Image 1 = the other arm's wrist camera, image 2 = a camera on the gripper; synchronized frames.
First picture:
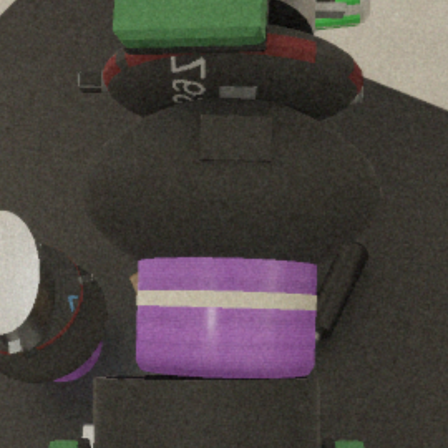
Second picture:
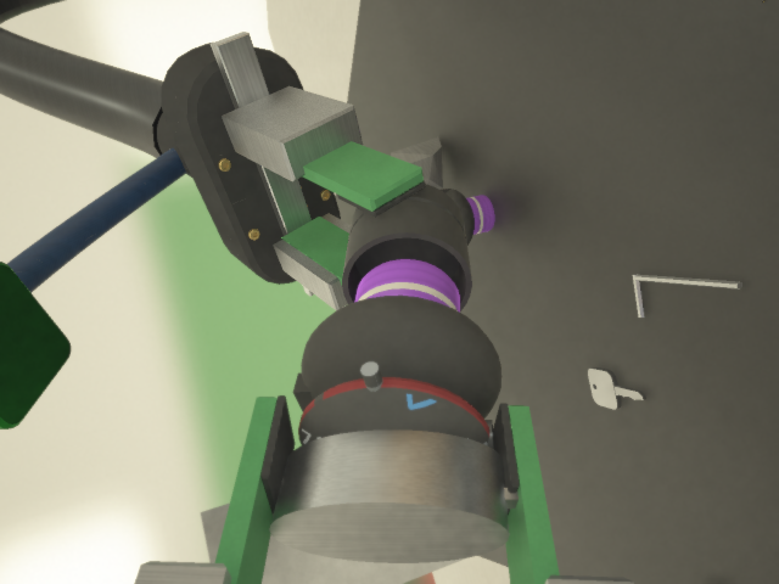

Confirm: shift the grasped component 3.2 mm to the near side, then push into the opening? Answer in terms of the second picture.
Not yet. Swing the grasped component's rear end 3° right and 2° to the near side, pivoting on its tip. Then make that move, and push it straight in.
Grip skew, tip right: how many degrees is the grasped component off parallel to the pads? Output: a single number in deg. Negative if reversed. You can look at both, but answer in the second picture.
3
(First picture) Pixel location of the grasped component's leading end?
(224, 370)
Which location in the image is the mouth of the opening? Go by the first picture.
(206, 377)
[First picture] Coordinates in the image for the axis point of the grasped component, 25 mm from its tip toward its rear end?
(228, 229)
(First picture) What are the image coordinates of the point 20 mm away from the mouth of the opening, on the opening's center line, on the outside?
(206, 265)
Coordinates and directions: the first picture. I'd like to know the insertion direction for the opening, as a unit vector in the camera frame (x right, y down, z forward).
[0.00, 1.00, -0.08]
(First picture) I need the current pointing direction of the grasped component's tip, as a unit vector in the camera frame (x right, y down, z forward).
[-0.03, 1.00, -0.01]
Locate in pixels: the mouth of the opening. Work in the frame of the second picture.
(406, 286)
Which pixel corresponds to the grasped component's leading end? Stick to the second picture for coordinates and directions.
(408, 297)
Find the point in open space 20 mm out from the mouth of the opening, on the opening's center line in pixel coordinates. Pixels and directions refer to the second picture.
(406, 332)
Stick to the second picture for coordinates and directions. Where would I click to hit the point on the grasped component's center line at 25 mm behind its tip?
(402, 359)
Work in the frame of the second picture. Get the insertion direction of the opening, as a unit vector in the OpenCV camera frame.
[0.02, -0.64, 0.77]
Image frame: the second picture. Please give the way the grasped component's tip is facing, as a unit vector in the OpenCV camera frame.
[0.08, -0.67, 0.74]
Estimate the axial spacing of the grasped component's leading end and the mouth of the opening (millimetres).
1.2 mm
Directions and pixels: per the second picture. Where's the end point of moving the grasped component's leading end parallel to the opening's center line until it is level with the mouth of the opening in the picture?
(408, 294)
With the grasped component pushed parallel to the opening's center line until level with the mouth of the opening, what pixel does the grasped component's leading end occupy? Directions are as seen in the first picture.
(224, 377)
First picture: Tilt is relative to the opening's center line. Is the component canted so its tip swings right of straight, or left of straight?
Left
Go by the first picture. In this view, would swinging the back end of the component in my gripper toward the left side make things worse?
No
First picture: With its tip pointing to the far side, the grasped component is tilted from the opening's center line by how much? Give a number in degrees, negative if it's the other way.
4
